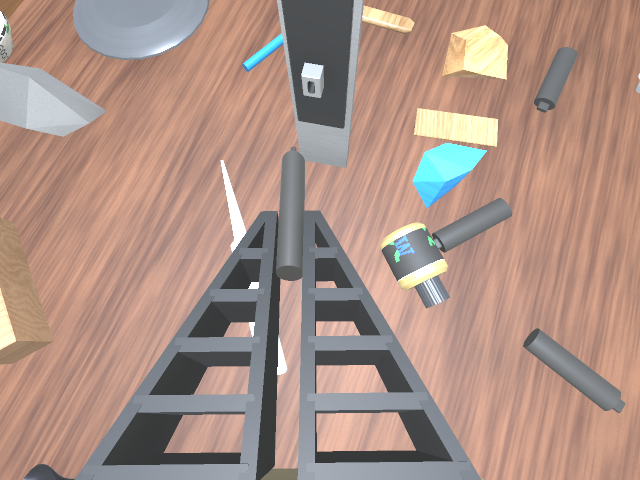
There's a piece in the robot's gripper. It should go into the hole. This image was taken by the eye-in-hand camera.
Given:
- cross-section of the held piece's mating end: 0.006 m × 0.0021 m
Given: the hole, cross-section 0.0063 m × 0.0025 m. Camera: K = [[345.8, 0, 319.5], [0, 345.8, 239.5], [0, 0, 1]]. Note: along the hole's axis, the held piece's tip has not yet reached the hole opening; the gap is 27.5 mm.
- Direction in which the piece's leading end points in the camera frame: [-0.01, -0.88, 0.47]
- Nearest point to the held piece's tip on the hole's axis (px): (294, 149)

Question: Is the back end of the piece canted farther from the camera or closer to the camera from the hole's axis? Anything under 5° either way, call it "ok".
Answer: Closer

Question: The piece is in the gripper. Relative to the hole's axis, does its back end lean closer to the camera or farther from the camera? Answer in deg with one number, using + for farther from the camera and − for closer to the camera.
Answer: -14

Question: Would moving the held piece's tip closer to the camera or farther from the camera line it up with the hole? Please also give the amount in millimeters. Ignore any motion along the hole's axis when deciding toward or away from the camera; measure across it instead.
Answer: Closer, 2.0 mm

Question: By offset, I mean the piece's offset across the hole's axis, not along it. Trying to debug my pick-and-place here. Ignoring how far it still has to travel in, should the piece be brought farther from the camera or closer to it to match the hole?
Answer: Closer

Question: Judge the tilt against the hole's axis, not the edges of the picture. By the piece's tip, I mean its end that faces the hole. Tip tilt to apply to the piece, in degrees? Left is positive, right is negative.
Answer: -10°

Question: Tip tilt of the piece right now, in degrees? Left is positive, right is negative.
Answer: +10°
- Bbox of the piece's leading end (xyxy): [290, 146, 297, 157]
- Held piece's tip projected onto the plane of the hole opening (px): (310, 91)
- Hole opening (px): (311, 87)
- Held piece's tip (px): (293, 151)
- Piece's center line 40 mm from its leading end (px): (290, 248)

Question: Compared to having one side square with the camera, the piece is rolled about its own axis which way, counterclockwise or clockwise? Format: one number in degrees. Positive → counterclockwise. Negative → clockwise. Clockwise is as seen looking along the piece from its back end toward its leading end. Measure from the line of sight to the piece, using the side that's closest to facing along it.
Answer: 5
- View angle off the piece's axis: 48°
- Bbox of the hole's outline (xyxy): [307, 81, 314, 93]
